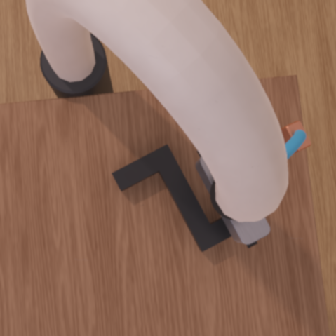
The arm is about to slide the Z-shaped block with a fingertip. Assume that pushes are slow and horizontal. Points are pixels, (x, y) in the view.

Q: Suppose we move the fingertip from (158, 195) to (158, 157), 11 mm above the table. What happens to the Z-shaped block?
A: It slides, and turns clockwise by about 10° (seen from above).
